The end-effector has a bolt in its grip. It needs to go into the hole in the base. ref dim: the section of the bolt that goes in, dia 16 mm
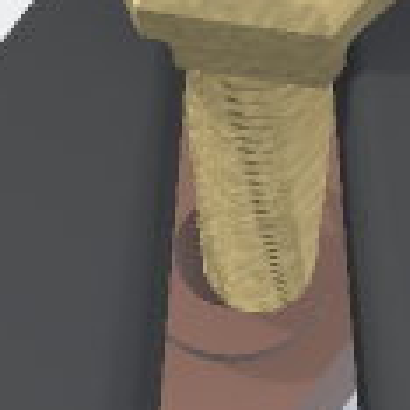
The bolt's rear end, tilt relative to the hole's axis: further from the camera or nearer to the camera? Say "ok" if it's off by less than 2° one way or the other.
ok

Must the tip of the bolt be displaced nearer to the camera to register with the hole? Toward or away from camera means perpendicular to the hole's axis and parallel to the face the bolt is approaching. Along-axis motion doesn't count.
No

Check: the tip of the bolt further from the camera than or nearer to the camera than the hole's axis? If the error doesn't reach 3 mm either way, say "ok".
ok

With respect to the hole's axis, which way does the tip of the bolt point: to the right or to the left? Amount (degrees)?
0.1° left
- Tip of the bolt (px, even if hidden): [259, 260]
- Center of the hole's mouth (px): [232, 249]
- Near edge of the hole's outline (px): [234, 307]
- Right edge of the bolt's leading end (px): [309, 259]
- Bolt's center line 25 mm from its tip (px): [259, 201]
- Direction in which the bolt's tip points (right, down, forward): [0.00, 0.46, 0.89]
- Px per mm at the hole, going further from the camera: 6.8
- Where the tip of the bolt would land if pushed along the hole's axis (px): [259, 263]
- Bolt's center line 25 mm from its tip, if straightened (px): [259, 201]
